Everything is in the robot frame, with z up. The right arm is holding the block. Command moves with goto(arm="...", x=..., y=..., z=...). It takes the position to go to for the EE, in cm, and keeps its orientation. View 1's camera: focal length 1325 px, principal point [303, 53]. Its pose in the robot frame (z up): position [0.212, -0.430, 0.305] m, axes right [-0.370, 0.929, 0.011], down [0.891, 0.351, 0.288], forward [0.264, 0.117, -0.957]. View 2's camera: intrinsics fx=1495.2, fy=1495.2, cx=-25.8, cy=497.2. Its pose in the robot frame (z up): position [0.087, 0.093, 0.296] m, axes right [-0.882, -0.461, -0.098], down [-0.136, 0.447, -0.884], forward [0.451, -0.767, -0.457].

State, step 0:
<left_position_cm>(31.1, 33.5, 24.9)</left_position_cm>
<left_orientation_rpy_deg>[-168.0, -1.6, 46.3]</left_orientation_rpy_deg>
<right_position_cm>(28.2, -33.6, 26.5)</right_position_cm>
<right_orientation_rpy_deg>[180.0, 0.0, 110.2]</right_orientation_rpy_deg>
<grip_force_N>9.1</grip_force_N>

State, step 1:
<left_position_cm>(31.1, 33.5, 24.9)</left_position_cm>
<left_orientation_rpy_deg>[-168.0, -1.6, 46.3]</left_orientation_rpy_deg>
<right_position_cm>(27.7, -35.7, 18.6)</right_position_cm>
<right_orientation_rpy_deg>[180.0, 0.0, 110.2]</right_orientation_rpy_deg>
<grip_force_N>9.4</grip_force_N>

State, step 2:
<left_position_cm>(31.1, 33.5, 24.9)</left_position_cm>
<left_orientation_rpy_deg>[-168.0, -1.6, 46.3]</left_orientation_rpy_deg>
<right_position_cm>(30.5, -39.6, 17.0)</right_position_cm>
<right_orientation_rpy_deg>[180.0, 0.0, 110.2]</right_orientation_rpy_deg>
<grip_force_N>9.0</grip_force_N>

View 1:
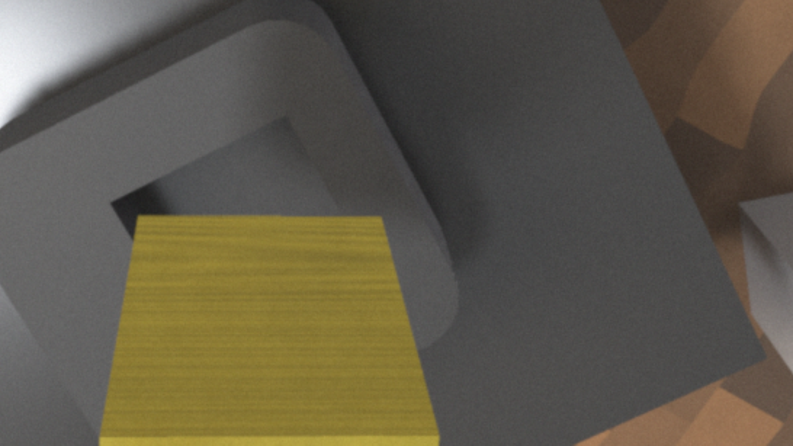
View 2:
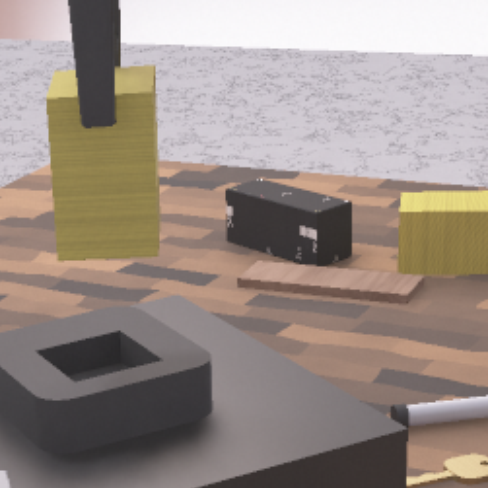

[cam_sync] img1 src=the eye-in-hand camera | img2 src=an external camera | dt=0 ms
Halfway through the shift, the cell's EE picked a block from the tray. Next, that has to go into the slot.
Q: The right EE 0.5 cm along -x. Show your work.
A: Now at (30.5, -39.6, 17.0)
Move by (-0.5, 0.0, 0.0)
x: 30.5 - 0.5 = 30.0
y: -39.6 + 0.0 = -39.6
z: 17.0 + 0.0 = 17.0
Final answer: goto(arm="right", x=30.0, y=-39.6, z=17.0)
